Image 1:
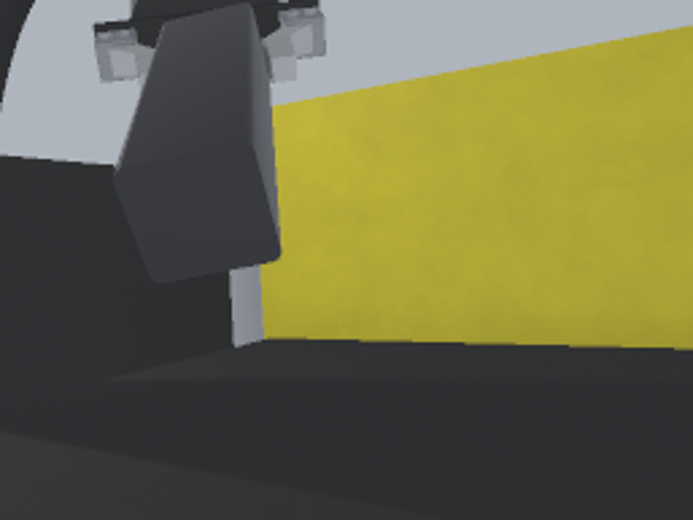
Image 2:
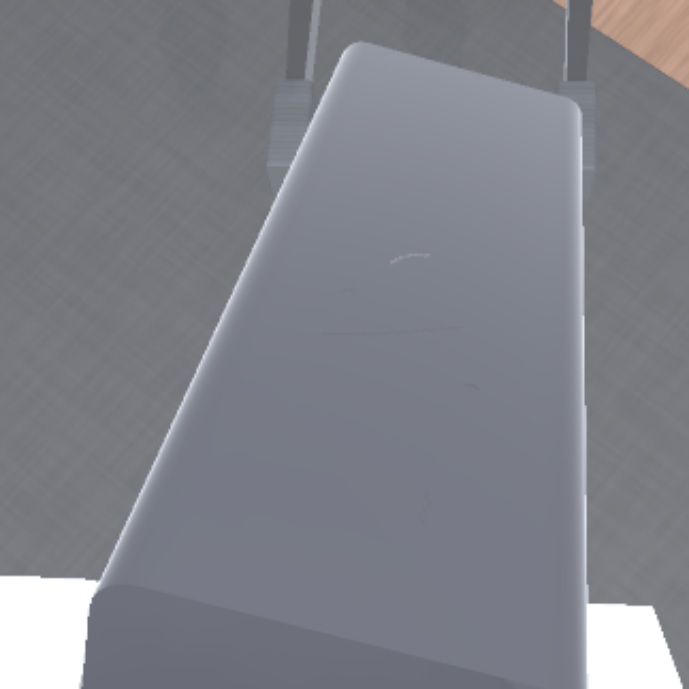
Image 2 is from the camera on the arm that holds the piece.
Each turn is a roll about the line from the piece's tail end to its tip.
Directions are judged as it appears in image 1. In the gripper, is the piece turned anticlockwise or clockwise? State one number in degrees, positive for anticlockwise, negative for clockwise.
9
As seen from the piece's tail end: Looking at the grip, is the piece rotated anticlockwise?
No
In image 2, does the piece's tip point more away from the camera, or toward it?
Away
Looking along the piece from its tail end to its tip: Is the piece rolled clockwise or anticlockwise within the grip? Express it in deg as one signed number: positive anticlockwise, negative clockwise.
-9
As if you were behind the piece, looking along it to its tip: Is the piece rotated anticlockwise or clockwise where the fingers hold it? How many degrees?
9° clockwise
